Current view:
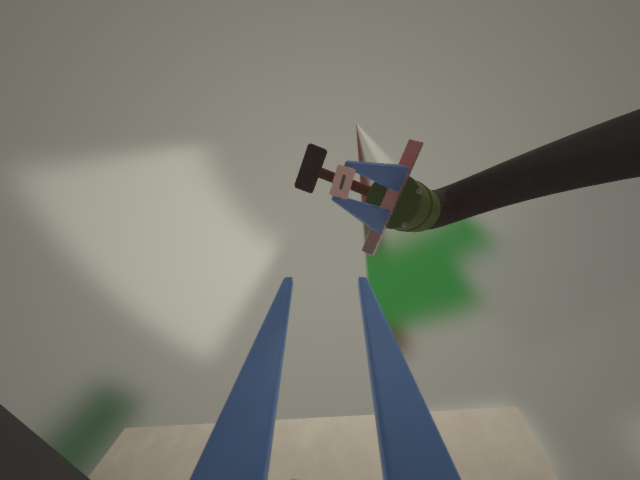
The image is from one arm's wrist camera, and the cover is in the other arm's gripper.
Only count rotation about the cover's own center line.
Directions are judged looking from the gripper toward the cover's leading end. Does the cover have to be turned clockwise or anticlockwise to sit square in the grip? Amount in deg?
anticlockwise, 5°

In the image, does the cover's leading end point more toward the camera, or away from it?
toward
